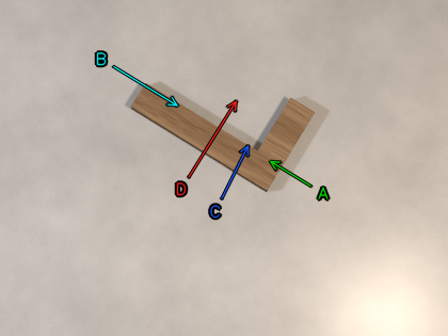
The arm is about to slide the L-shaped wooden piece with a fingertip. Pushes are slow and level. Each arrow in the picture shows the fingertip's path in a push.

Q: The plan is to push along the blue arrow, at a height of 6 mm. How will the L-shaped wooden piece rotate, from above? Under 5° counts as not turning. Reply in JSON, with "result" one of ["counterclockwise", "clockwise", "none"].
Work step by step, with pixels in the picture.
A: The push goes from [221, 198] to [247, 146].
In the picture, it goes mostly up.
The center of mass is at [228, 136].
The push's line passes right of the center of mass.
Pushing up, right of the center of mass, turns it counterclockwise.
Answer: {"result": "counterclockwise"}
